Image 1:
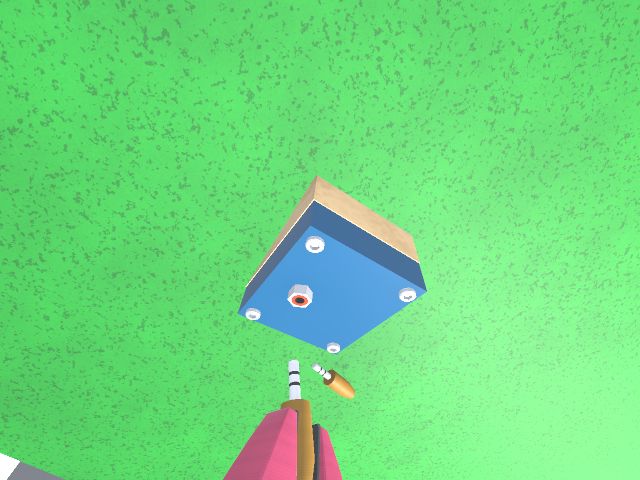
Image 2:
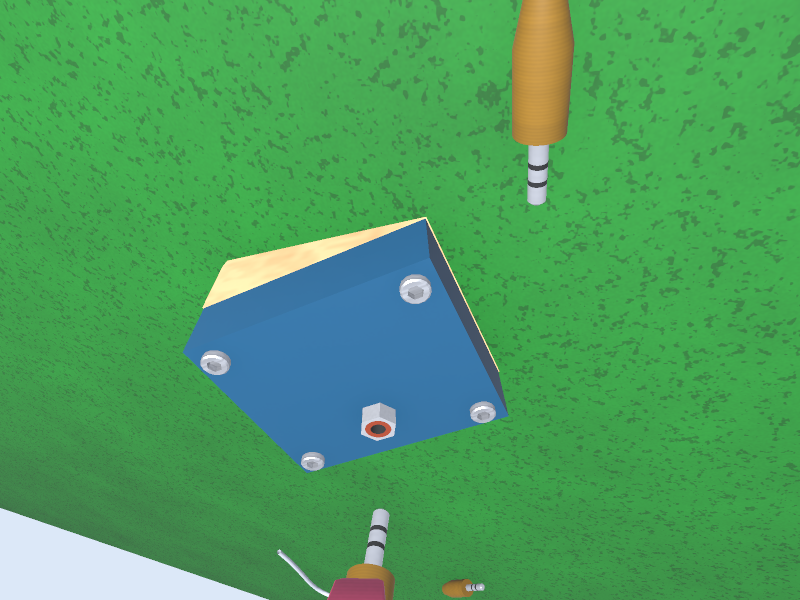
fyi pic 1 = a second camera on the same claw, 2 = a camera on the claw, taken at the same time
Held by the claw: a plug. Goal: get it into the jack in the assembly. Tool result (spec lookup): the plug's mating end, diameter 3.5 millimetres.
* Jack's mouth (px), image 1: (299, 300)
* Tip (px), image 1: (293, 361)
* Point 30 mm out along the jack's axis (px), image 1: (289, 374)
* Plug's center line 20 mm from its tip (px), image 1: (296, 426)
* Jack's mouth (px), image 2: (378, 429)
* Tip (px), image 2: (381, 512)
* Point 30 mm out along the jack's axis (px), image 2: (374, 549)
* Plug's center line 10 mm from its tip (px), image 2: (374, 557)
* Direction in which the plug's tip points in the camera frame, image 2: [0.11, -0.51, 0.85]
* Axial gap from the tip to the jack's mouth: 23.6 mm
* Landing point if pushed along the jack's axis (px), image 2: (383, 421)
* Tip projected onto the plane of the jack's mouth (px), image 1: (301, 305)
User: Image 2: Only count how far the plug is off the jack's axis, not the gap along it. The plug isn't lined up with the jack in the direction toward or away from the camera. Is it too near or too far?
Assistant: Too near
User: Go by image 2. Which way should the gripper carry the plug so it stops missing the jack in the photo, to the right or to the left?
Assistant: It should carry it to the left.
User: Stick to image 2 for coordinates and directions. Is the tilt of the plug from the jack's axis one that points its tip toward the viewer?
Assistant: No
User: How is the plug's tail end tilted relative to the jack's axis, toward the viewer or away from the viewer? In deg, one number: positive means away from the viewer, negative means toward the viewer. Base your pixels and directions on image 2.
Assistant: -7
